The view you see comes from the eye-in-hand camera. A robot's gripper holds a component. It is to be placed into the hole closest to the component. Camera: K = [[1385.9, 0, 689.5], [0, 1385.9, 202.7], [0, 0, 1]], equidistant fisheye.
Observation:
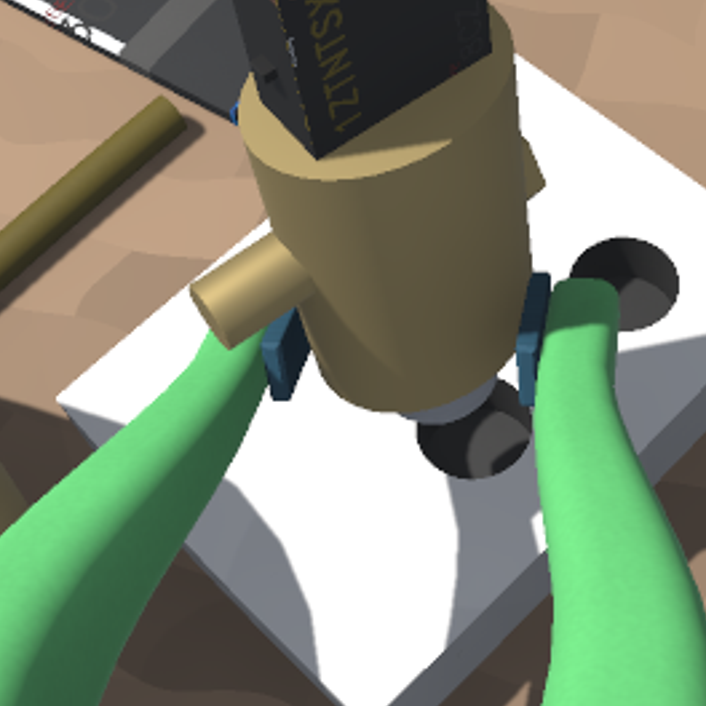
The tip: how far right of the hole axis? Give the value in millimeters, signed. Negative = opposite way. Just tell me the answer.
-3
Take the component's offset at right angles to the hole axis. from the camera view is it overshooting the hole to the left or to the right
to the left
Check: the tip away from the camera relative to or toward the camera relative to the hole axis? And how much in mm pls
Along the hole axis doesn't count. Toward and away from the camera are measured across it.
toward, 3 mm
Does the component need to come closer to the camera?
No.
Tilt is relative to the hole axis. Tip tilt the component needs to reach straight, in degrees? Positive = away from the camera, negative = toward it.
+3°
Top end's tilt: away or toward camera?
away
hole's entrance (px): [473, 425]
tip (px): [436, 371]
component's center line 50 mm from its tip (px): [380, 96]
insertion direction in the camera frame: [-0.05, 0.57, 0.82]
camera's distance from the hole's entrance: 19.5 cm
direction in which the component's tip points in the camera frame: [-0.04, 0.62, 0.78]
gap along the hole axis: 24 mm
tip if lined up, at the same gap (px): [457, 343]
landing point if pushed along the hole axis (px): [455, 451]
